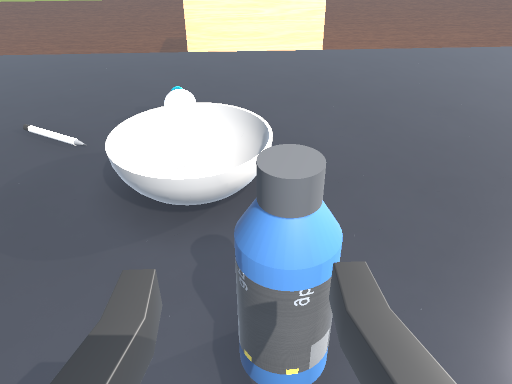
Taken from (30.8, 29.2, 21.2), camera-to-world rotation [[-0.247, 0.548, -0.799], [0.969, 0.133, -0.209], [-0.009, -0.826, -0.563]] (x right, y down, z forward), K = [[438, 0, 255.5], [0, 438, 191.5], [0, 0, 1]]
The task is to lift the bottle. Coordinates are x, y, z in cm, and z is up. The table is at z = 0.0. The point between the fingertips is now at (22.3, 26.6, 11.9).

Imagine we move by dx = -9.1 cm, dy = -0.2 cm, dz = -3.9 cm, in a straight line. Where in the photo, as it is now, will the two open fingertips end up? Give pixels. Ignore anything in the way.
(242, 210) and (339, 207)

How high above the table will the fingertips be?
8.1 cm

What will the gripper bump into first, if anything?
The bottle

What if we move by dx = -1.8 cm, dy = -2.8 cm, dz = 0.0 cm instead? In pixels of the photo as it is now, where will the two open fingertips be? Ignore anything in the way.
(103, 233) and (251, 228)

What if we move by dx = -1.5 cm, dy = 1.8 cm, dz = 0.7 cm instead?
(234, 247) and (399, 241)
